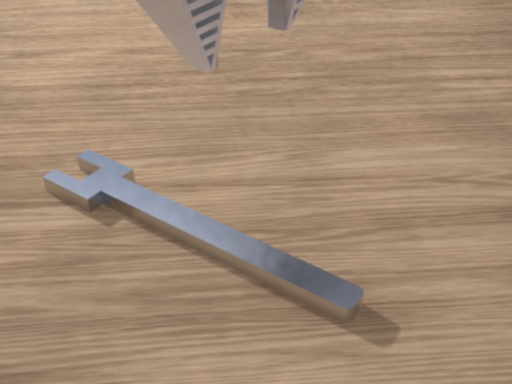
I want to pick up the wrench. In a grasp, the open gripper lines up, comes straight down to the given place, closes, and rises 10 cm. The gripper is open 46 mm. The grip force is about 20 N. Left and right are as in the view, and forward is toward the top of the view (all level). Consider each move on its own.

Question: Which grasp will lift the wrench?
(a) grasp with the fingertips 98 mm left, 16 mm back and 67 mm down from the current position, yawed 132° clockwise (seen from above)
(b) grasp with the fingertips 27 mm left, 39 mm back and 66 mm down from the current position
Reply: (b)

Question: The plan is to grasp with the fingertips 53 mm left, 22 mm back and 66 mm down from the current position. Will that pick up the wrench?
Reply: Yes.

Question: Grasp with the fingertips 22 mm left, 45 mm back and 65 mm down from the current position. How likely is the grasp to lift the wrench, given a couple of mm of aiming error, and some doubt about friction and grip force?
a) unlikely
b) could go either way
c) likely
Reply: c

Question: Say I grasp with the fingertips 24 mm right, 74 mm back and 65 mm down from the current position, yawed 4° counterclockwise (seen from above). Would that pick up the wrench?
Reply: Yes.

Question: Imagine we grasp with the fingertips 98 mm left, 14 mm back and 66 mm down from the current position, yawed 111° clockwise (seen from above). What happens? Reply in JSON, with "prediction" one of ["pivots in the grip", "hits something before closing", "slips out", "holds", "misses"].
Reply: {"prediction": "slips out"}

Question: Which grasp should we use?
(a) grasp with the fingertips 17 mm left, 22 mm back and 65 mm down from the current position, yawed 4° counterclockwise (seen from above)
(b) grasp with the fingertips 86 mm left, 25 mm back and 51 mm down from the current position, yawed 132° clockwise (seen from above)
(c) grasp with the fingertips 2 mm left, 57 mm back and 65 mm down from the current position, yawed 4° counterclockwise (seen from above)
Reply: (c)

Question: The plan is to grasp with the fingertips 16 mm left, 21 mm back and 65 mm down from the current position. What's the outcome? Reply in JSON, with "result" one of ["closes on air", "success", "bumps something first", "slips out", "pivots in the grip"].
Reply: {"result": "bumps something first"}

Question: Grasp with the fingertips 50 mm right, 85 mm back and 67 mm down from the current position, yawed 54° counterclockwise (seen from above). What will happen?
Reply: A finger catches its edge, and pushes it aside.
